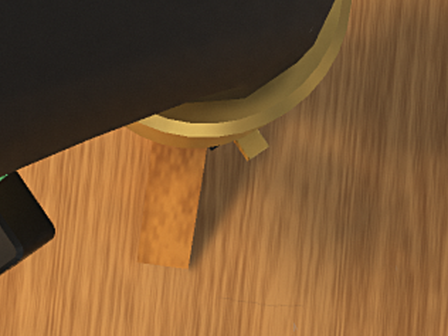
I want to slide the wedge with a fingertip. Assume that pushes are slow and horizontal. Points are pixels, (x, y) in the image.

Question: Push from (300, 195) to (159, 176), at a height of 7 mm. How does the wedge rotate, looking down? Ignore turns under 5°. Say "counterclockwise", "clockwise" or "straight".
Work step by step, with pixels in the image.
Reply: In the image, it goes mostly left.
The center of mass is at (176, 163).
The push's line passes below the center of mass.
Pushing left, below the center of mass, turns it clockwise.
Answer: clockwise
